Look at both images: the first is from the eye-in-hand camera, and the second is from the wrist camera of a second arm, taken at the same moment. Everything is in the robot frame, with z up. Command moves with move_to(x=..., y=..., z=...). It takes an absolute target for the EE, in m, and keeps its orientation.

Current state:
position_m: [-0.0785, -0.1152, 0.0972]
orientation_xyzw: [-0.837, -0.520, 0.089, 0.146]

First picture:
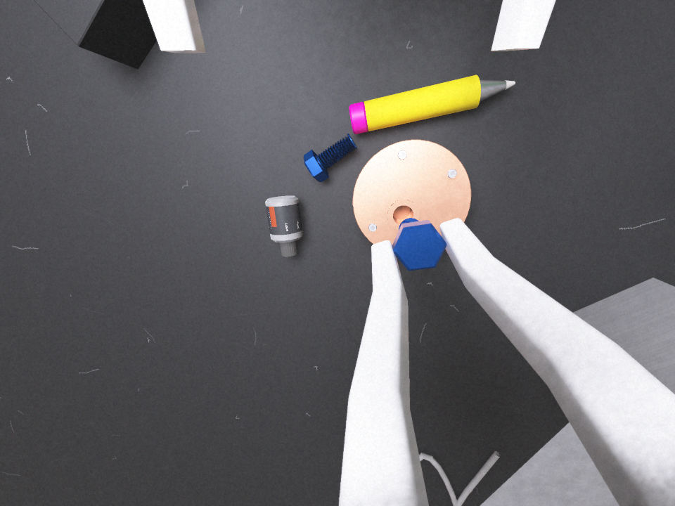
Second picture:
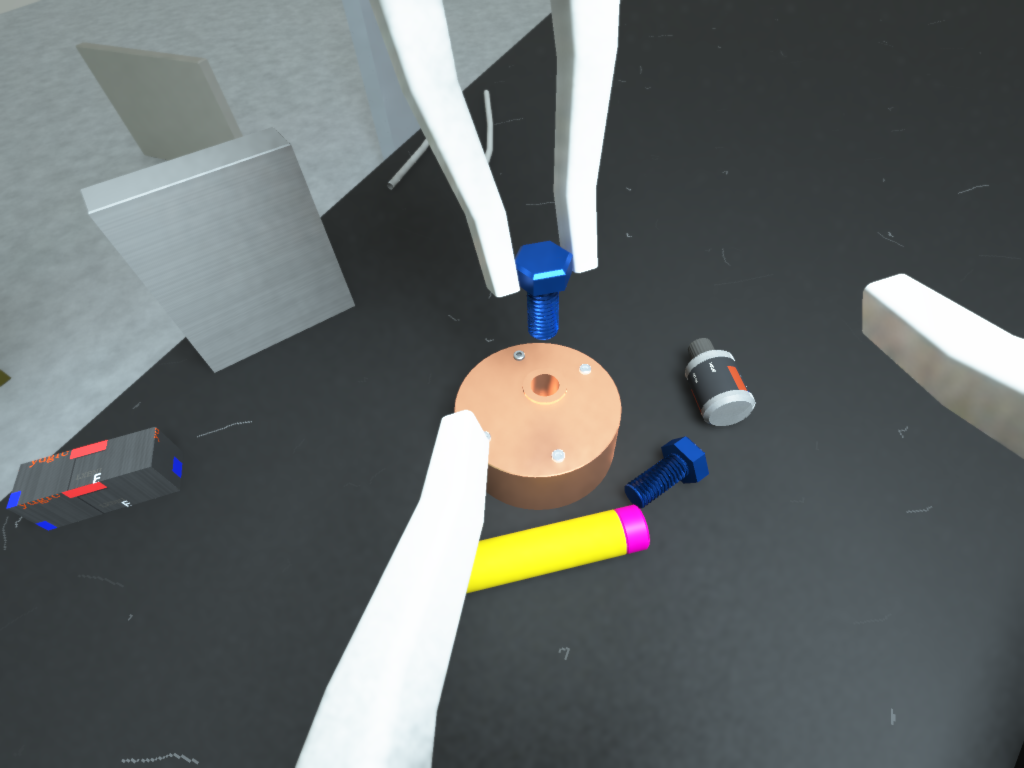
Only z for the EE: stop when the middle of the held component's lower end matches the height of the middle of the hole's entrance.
move_to(x=-0.0785, y=-0.1152, z=0.0637)
